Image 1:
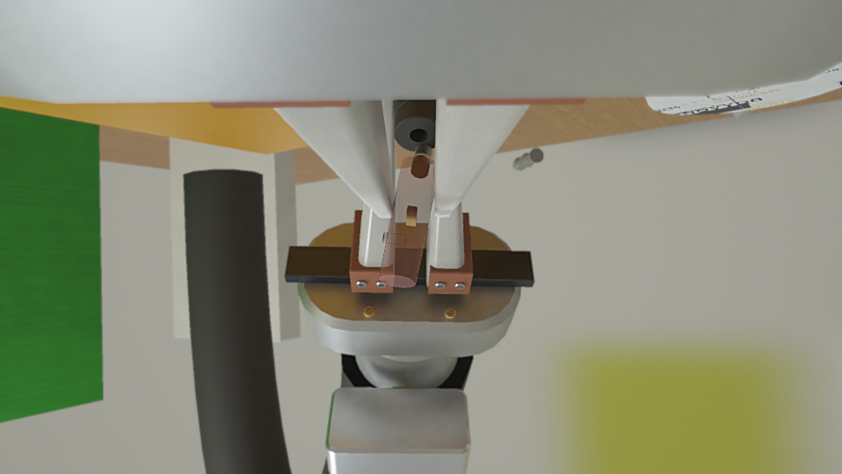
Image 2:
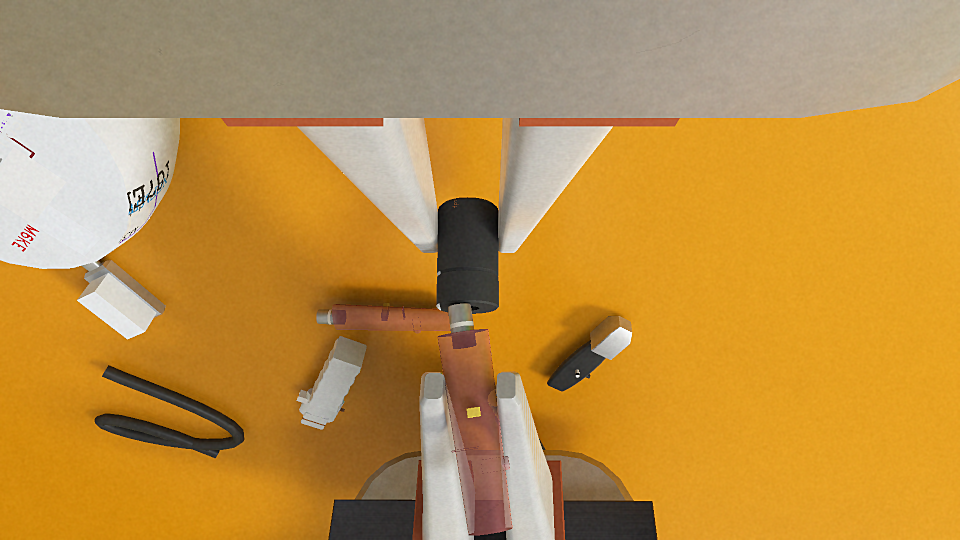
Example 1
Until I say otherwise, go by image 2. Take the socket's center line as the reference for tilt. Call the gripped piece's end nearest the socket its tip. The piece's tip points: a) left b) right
a

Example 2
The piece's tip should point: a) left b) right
b

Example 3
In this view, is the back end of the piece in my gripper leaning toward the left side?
No

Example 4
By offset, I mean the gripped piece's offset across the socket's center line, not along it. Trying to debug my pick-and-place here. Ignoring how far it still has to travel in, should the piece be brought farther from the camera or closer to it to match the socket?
Farther

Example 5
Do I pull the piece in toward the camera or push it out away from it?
Push it out away from the camera, 5.3 mm.

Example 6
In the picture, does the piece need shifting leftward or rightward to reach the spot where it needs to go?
It needs shifting rightward.

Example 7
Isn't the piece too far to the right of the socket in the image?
No

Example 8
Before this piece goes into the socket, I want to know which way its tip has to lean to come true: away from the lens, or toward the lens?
Away from the lens
